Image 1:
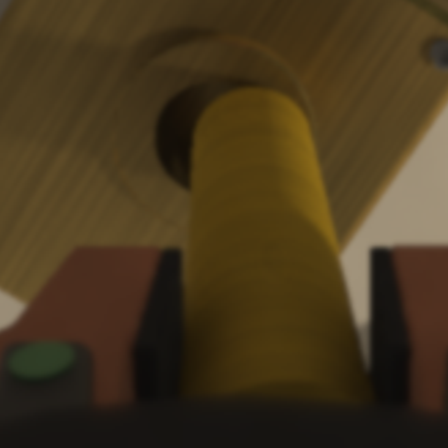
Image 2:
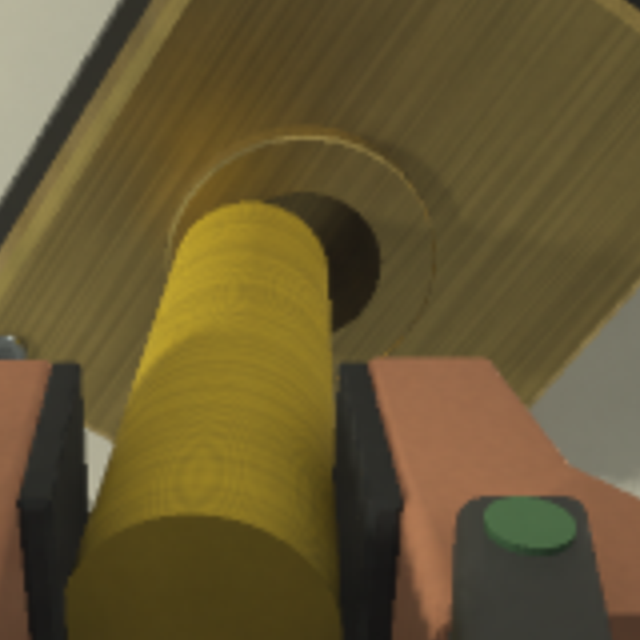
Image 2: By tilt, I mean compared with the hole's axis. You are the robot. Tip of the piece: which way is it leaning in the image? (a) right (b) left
a
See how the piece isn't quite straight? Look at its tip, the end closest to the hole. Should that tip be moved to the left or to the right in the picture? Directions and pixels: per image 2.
Left
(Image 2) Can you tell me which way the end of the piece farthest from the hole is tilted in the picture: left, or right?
Left
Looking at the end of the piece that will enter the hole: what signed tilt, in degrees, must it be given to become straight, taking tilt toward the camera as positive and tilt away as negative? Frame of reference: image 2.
4°
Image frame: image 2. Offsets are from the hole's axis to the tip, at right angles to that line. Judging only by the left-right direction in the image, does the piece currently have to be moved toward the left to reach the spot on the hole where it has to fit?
No
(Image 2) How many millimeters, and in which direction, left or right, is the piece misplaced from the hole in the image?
6 mm, left
